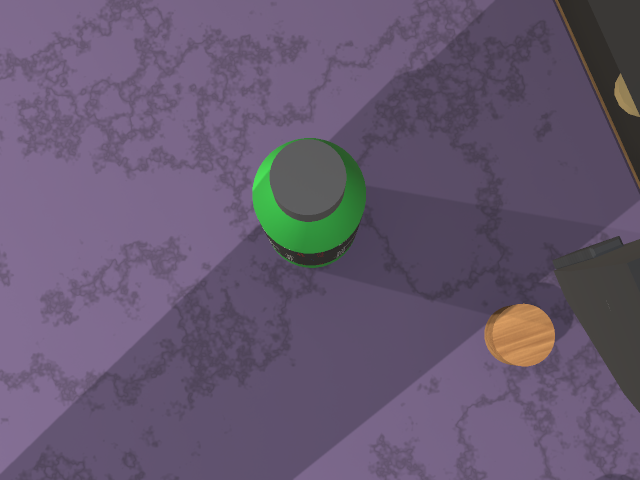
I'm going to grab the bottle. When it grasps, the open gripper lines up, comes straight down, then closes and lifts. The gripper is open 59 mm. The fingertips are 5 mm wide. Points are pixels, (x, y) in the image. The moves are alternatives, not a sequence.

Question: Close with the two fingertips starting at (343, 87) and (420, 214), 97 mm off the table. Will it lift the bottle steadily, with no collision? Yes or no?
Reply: No

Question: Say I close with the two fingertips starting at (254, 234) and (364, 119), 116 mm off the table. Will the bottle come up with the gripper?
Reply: Yes.

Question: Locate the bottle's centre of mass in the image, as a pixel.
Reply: (310, 206)
